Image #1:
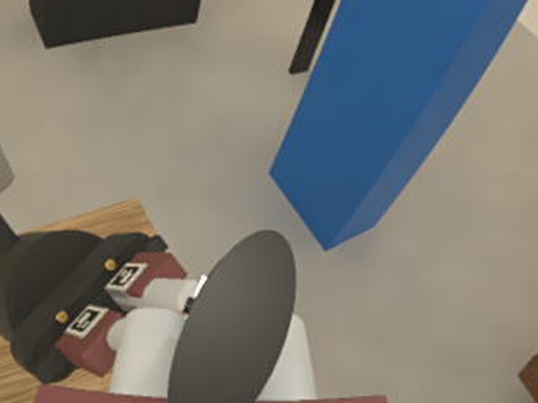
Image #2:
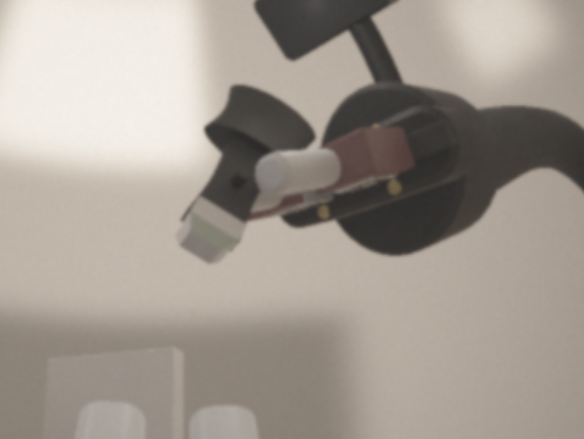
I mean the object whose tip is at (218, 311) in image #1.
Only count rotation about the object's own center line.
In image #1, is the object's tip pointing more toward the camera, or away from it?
Away
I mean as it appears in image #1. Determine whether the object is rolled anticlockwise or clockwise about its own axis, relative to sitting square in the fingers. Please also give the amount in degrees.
Clockwise, 19°
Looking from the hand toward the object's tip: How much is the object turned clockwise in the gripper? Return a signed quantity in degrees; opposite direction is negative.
19
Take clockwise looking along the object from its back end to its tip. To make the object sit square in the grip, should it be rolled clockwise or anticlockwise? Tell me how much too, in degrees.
Anticlockwise, 19°
